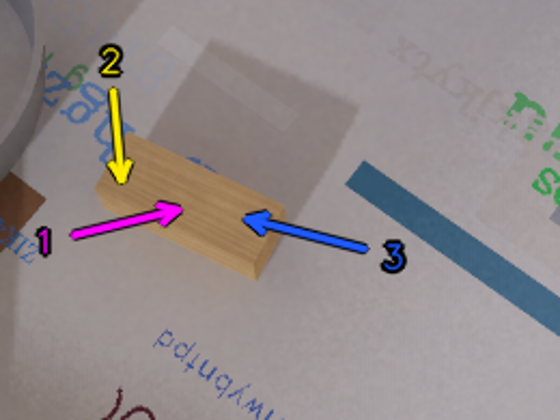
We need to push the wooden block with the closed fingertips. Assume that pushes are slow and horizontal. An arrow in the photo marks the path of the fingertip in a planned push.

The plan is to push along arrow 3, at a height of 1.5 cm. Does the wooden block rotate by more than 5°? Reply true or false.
false
